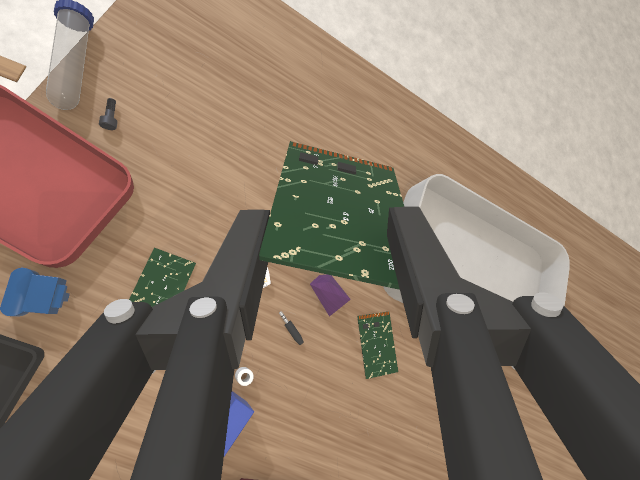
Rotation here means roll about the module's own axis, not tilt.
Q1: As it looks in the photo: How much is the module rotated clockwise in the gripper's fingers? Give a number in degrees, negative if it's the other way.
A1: 16

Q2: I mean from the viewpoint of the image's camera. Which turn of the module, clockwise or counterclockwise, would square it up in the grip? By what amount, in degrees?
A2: counterclockwise, 16°

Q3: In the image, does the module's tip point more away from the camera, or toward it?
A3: away
